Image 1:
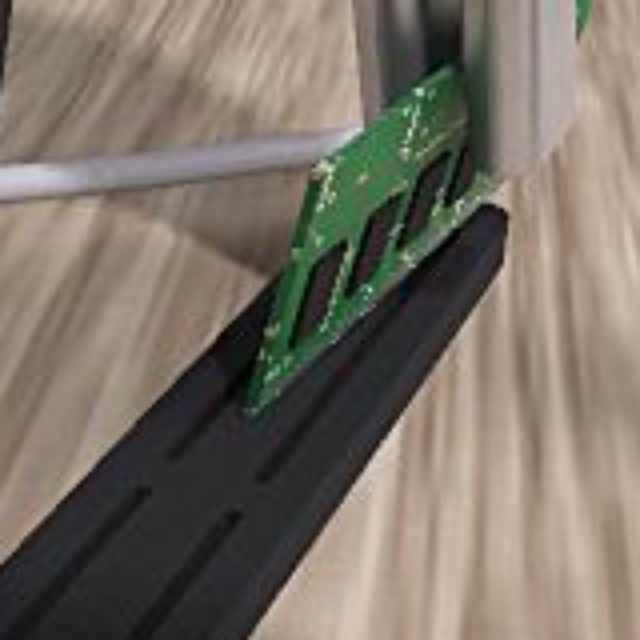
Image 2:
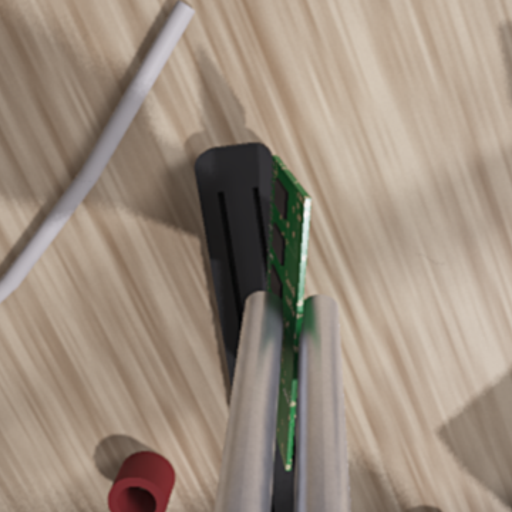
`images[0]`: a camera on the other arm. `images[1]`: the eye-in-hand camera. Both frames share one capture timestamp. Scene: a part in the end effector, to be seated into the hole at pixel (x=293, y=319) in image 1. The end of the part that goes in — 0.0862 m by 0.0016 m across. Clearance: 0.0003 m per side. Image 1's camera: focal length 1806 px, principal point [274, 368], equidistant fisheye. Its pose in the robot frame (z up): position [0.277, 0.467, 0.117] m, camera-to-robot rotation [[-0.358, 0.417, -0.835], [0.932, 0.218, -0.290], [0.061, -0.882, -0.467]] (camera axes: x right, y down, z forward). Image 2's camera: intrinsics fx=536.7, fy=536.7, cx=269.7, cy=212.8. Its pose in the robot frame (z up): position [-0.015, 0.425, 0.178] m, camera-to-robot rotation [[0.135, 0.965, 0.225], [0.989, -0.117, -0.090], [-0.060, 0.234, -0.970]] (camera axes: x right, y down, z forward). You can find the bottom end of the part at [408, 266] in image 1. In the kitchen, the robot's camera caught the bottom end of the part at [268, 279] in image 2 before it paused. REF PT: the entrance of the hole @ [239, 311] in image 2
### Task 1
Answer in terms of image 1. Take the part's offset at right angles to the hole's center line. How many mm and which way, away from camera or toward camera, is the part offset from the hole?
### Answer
8.7 mm away from the camera.

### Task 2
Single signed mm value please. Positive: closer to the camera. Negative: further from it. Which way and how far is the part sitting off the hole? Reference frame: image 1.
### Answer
-8.7

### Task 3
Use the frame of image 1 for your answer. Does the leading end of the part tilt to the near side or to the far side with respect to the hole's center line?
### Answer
far side

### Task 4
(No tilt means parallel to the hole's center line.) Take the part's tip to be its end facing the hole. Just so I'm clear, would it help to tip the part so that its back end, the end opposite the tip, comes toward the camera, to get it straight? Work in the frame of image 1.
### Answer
No

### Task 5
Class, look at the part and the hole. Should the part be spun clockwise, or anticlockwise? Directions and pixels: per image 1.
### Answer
anticlockwise

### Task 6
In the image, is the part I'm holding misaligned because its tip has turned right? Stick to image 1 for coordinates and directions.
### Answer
No

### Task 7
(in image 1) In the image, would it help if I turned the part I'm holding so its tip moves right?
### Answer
Yes
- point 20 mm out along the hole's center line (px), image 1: [303, 189]
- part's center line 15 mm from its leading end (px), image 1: [435, 185]
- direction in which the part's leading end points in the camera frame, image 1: [-0.21, 0.72, 0.66]
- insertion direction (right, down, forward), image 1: [-0.06, 0.88, 0.47]
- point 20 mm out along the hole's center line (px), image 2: [232, 337]
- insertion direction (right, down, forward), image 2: [0.06, -0.23, 0.97]
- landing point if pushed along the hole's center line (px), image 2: [269, 273]
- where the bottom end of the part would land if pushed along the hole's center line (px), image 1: [404, 303]
